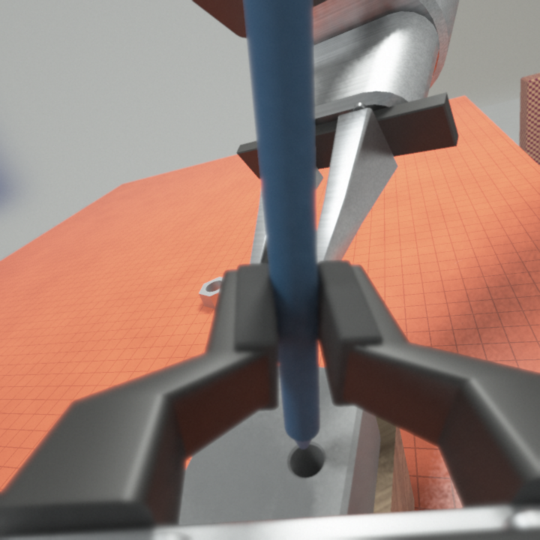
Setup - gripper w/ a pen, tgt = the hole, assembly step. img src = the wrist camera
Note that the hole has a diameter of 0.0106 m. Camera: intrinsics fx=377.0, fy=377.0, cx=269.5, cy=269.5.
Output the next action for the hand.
Tilt the pen's top 11° to the left and 6° away from the viewer, pivoting on its lower end. Then slide it straight in.
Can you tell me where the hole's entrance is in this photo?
(306,459)
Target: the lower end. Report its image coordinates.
(303,450)
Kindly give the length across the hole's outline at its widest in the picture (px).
36
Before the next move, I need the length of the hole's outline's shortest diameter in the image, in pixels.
32
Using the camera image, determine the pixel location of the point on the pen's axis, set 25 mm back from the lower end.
(300,393)
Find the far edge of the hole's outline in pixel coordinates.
(300,444)
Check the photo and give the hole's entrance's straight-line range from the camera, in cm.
12.6 cm
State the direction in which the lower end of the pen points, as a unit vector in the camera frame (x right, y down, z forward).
[0.08, 0.84, 0.53]
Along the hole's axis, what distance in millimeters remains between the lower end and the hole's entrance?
4.4 mm
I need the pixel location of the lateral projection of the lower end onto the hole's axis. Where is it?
(302,450)
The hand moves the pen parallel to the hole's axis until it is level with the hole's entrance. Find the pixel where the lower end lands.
(307,459)
